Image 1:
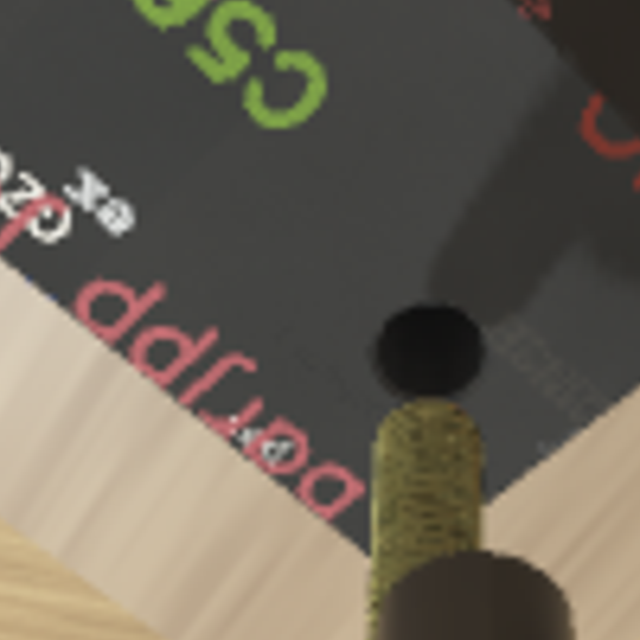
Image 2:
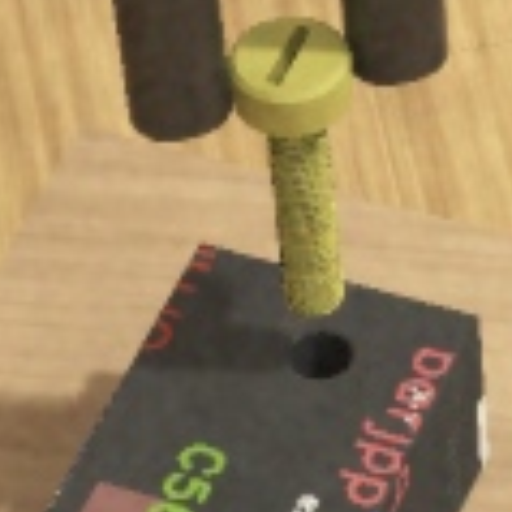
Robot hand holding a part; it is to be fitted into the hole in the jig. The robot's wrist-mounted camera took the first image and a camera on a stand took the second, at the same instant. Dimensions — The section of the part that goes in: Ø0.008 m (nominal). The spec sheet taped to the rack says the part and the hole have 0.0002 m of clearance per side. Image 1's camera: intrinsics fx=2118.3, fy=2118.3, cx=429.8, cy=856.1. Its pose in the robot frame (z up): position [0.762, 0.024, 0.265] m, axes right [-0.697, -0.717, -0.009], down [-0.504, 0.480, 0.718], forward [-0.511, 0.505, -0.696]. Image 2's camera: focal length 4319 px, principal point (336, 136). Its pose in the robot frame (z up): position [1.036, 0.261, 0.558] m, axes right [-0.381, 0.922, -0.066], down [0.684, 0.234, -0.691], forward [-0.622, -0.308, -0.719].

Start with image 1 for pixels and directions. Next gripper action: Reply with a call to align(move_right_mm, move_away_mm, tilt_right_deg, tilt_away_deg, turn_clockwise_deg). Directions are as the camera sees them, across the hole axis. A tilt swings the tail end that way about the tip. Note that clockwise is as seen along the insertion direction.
align(0.0, 0.0, 0, 0, 0)
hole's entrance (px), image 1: (430, 355)
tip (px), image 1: (429, 443)
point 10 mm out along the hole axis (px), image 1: (429, 431)
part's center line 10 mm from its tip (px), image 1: (427, 526)
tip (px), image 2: (314, 295)
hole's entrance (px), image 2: (320, 353)
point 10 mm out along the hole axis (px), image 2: (315, 303)
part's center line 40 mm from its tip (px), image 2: (291, 82)
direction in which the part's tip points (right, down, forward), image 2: [0.07, 0.69, 0.72]
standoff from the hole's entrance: 11.5 mm
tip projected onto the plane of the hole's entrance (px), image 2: (320, 353)
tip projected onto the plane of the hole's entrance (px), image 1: (430, 355)

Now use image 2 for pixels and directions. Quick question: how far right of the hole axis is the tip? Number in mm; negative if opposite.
0.0
